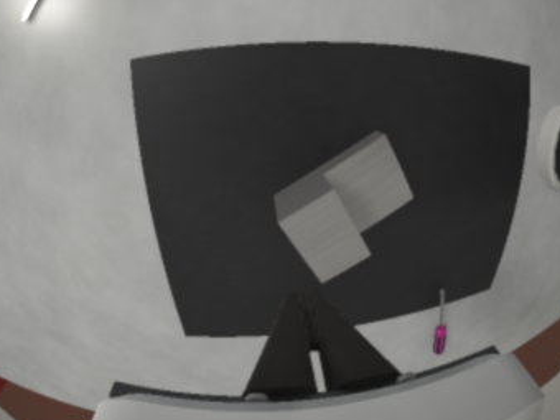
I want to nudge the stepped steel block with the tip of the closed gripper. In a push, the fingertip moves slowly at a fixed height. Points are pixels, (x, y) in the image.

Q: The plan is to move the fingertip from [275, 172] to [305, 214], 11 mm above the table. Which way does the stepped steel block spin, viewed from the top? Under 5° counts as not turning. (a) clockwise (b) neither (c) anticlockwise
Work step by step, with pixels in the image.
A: In the image, it goes mostly down.
The center of mass is at [336, 210]. Projected to the push's height, it's at [334, 206].
The push's line passes left of the center of mass.
Pushing down, left of the center of mass, turns it counterclockwise.
Answer: c
